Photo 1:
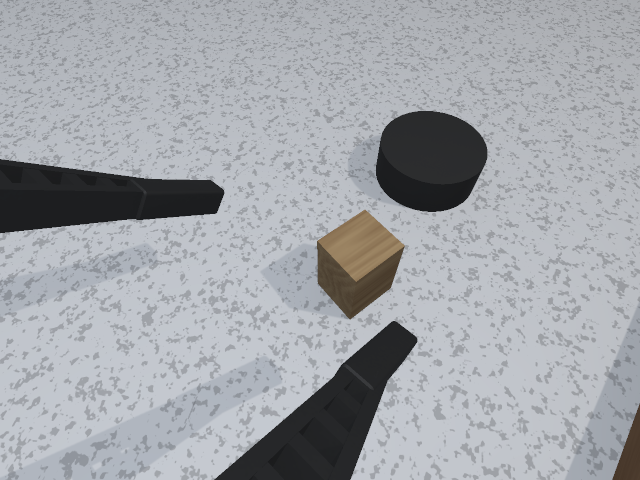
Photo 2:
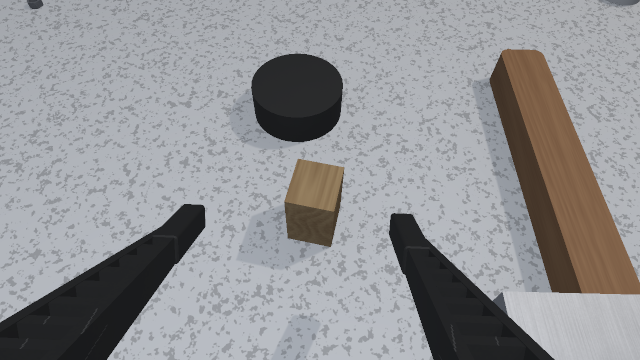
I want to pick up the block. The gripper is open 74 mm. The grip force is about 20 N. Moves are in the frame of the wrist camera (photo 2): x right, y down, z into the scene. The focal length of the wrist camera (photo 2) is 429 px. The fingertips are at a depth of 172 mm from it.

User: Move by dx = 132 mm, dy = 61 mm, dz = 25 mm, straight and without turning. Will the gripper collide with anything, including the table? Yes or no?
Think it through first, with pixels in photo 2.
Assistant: Path of the gripper's tip: (297, 220) to (587, 346)
Height above the table: 56 mm to 3 mm
After 60 mm, a finger hits the hammer at (528, 292).
Answer: Yes
